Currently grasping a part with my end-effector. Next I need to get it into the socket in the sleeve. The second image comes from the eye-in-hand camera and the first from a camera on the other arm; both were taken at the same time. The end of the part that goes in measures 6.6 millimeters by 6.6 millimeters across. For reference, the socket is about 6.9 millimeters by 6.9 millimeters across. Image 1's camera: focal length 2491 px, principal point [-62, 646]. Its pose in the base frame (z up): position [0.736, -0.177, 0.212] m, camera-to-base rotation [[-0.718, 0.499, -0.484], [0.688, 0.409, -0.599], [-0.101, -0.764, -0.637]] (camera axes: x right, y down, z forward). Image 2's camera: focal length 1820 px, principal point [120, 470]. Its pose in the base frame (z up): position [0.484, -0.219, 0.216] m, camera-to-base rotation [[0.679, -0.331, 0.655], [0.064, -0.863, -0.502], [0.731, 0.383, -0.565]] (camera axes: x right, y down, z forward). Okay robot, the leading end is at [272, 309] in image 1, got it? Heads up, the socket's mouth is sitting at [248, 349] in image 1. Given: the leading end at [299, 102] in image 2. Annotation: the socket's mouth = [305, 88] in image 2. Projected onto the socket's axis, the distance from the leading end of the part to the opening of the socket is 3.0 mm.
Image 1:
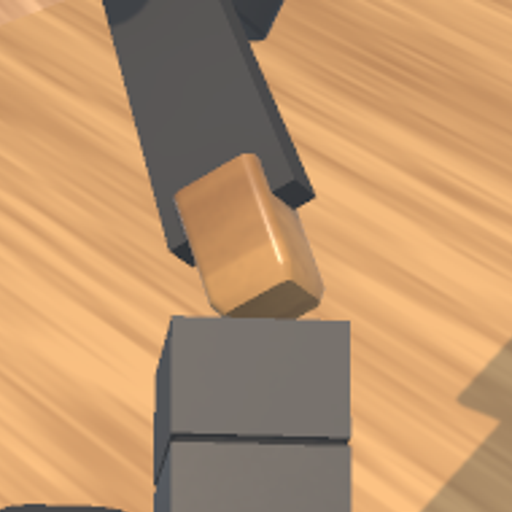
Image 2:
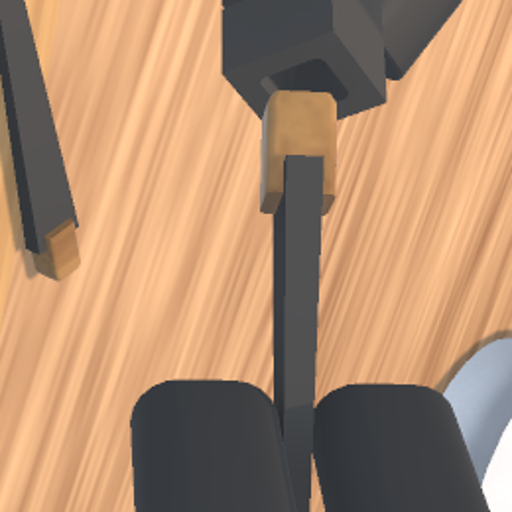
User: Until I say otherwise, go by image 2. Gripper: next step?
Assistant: Swing the part's rear end 2.6 degrees right and 18.2 degrees closer to the camera, pivoting on its leading end. Turn it 34.6 degrees counterclockwise, as seen from its rear end. Move the part 1 mm right and 2 mm farther from the camera. Then guide it straight in.
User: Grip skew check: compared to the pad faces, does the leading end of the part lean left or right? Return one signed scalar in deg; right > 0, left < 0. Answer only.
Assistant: 1.2
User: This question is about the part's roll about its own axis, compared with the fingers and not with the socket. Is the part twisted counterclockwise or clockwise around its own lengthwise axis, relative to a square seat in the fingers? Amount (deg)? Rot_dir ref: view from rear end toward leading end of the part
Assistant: 0.1 degrees counterclockwise
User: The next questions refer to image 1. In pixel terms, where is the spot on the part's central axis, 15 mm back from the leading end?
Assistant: [212, 137]
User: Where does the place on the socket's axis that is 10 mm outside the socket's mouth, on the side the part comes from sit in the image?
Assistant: [248, 216]
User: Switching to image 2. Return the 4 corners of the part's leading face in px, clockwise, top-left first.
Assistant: [273, 90], [332, 92], [323, 114], [267, 111]
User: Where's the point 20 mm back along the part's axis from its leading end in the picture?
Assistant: [295, 301]
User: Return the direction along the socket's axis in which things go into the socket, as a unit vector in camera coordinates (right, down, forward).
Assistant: [0.02, -0.88, 0.48]
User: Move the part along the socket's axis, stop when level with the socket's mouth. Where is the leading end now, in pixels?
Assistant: [298, 78]
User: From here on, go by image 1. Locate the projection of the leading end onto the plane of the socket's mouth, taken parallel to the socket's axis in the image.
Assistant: [272, 349]
